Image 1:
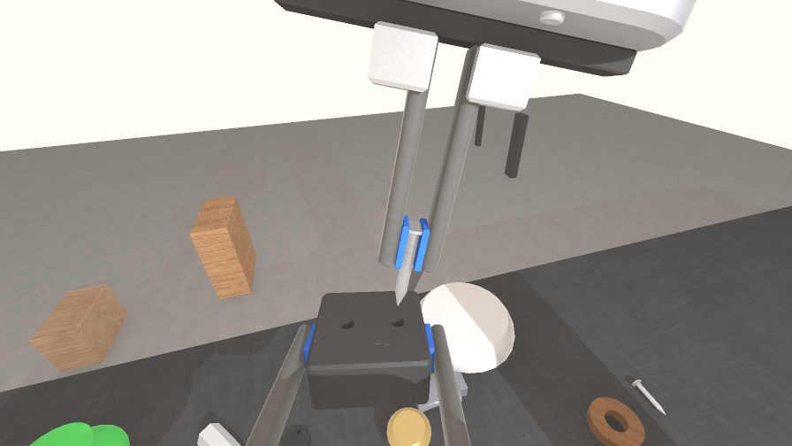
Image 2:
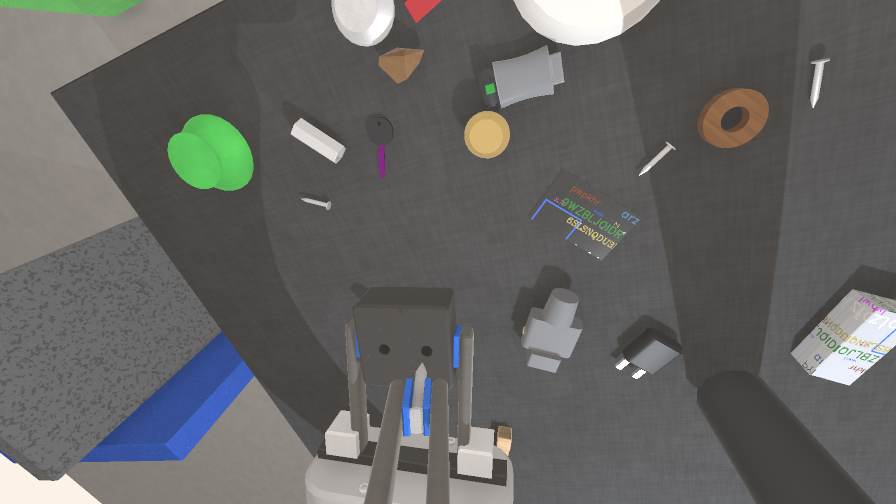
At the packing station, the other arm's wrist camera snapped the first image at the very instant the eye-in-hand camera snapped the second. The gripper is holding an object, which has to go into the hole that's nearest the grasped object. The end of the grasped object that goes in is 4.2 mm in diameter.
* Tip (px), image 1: (397, 305)
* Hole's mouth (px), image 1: (397, 322)
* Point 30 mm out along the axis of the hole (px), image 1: (398, 251)
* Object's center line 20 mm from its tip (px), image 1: (408, 257)
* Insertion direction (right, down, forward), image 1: [-0.01, 0.92, 0.40]
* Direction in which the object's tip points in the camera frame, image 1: [-0.18, 0.92, 0.36]
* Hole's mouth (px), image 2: (426, 351)
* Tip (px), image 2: (422, 363)
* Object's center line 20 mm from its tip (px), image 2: (418, 397)
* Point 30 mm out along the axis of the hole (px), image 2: (407, 401)
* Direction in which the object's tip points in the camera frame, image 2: [-0.01, -0.28, 0.96]
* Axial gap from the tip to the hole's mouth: 8 mm
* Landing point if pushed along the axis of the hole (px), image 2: (426, 351)
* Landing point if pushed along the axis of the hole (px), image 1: (397, 322)
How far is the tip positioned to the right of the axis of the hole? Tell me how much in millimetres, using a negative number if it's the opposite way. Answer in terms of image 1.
0
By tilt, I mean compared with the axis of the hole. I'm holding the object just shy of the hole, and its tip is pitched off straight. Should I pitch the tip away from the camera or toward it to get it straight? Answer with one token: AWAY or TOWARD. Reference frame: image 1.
AWAY
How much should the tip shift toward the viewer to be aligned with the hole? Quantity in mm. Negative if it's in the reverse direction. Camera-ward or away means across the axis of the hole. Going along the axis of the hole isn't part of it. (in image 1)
0
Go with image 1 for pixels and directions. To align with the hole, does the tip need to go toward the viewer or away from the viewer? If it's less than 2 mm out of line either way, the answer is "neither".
neither
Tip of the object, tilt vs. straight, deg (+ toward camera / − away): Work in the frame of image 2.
-5°
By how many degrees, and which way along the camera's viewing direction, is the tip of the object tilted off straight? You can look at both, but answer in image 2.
5° away from the camera
